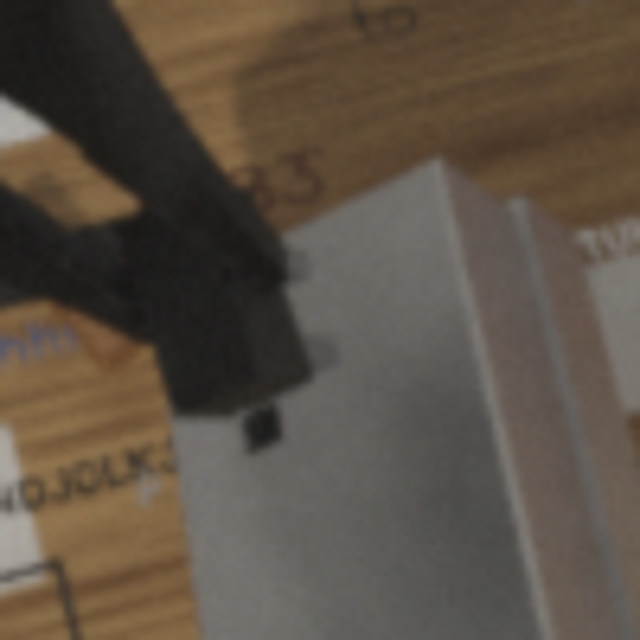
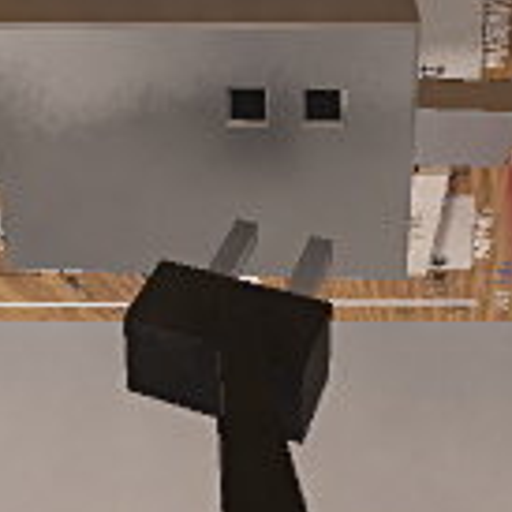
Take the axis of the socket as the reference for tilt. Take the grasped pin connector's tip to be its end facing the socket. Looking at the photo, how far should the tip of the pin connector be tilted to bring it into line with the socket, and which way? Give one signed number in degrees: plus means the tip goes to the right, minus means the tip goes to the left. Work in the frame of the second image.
-17°
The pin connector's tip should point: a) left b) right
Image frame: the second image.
a
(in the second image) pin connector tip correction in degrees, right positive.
-17
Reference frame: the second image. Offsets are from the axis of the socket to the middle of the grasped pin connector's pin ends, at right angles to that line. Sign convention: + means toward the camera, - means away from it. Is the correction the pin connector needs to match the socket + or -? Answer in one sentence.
The correction is +.
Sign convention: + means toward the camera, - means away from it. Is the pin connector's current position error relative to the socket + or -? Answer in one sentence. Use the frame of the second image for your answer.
The error is -.
